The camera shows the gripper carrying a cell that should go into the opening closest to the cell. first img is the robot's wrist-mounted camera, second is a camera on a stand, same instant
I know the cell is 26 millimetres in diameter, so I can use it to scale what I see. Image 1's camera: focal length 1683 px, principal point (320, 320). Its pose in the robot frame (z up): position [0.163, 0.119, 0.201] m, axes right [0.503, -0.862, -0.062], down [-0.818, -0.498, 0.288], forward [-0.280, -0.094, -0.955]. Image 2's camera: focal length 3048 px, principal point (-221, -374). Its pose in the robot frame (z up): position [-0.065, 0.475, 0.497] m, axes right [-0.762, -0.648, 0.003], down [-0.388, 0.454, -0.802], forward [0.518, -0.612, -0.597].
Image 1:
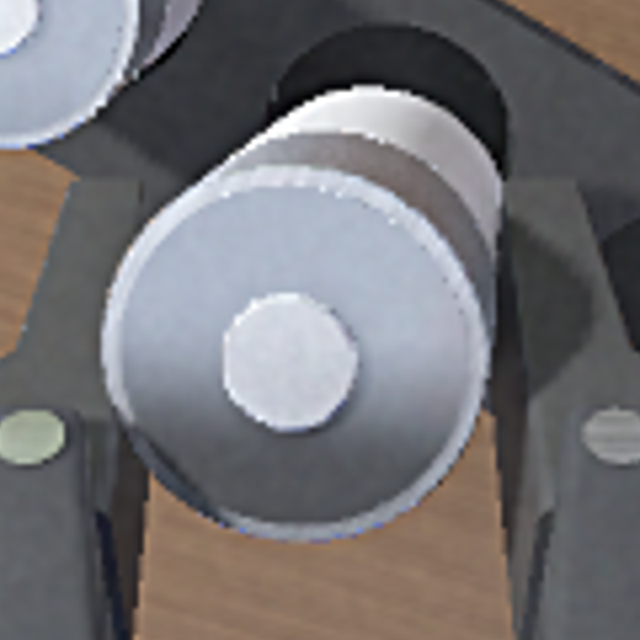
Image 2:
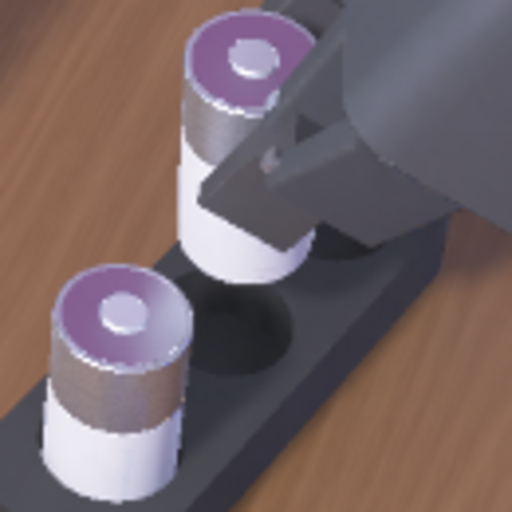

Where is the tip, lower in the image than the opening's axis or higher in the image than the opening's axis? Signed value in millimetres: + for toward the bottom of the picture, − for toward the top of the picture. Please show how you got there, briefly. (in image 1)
Tip at (370, 225), opening at (386, 151)
Gap along the axis ≈ 27.5 mm
Pushed straight in, it lands at (378, 166)
Its miss has a component of 15.3 px toward the bottom of the picture
Scale that way ≈ 8.93 px/mm
Offset = 15.3 / 8.93 = 1.7 mm
Final answer: 1.7
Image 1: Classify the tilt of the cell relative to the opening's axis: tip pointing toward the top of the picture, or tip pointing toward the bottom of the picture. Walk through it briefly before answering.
Tip at (370, 225)
50 mm back along its center line: (290, 359)
If it were straight, that would be at (345, 401)
The difference has a component of 39.9 px toward the top of the picture
At about 14.27 px/mm, that's 39.9 / 14.27 = 2.8 mm
Its back end leans asin(2.8 / 50) = 3° that way, so its tip points toward the bottom of the picture
Final answer: down
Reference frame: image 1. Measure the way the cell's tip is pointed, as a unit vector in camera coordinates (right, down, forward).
[0.13, -0.23, 0.96]
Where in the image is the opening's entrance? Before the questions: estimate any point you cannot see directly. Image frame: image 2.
(223, 321)
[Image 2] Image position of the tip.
(245, 231)
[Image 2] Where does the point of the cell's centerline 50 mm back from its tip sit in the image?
(254, 60)
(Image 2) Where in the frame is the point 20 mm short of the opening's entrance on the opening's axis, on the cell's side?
(232, 253)
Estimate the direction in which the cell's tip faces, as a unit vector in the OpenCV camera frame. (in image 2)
[0.07, 0.76, 0.64]
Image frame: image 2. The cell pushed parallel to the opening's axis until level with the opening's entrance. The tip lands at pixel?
(232, 325)
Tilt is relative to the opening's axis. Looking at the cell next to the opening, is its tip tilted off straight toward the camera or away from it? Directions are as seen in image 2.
Its tip is tilted off away from the camera.
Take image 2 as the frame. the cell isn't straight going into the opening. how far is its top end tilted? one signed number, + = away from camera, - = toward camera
-4°
